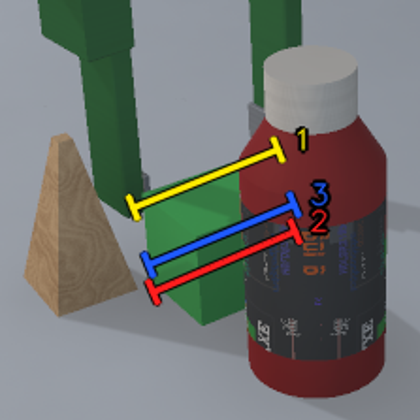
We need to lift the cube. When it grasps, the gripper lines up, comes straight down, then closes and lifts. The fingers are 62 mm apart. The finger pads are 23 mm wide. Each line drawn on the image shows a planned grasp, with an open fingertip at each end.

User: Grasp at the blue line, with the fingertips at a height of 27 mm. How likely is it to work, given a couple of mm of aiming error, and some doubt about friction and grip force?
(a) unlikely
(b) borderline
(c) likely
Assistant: c
